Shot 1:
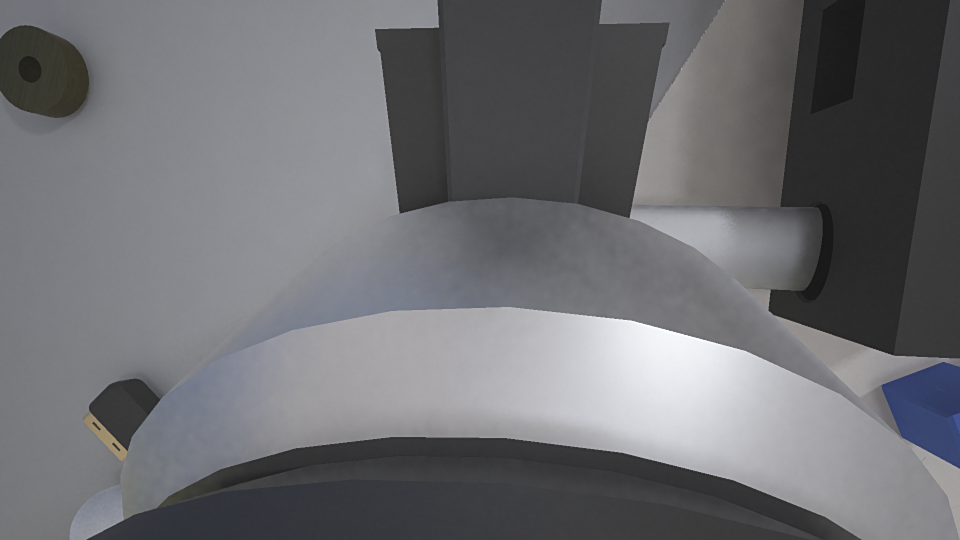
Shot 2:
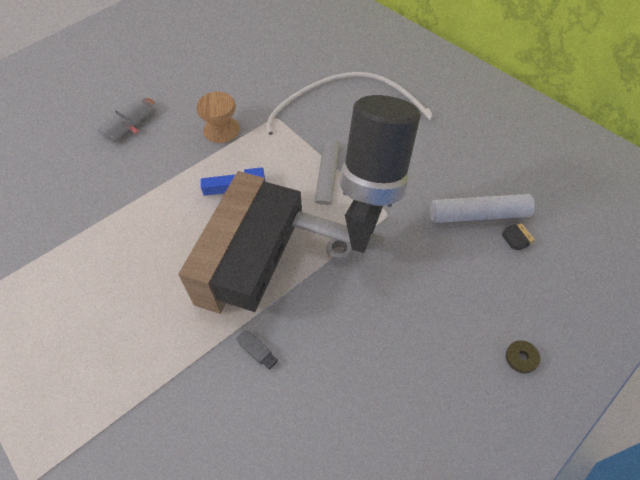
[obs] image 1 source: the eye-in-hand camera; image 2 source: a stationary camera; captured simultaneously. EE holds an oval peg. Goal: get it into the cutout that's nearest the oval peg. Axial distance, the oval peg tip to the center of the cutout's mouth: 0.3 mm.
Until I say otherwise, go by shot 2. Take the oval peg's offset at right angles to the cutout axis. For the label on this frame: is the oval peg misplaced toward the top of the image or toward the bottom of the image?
Bottom
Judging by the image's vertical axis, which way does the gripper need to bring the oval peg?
Up
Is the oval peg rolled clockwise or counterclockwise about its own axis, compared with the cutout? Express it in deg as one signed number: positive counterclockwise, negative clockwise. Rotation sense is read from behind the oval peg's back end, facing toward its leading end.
-4
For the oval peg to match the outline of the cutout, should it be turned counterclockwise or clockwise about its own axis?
Counterclockwise
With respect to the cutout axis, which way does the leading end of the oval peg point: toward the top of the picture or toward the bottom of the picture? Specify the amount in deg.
1 deg up
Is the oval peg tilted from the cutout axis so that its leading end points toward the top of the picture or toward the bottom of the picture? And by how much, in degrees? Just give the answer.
1 deg up
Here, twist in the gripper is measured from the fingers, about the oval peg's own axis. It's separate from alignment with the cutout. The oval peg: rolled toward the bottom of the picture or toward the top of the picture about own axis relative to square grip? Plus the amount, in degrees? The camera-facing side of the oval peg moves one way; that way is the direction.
17 deg down
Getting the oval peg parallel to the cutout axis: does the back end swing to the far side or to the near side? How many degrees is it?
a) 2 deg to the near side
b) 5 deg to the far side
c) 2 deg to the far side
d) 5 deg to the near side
a
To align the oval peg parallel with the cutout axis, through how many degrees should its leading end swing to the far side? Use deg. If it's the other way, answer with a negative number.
2
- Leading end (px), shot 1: [808, 249]
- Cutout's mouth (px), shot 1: [811, 252]
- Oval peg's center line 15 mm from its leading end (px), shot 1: [742, 248]
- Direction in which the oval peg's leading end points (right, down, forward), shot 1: [0.99, 0.04, -0.12]
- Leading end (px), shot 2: [295, 218]
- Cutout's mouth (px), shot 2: [295, 217]
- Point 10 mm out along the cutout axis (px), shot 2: [304, 220]
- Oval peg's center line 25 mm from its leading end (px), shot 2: [318, 225]
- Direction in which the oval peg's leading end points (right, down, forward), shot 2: [-0.94, -0.29, 0.17]
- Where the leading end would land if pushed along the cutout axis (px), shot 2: [295, 218]
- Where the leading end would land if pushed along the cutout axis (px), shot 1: [809, 249]
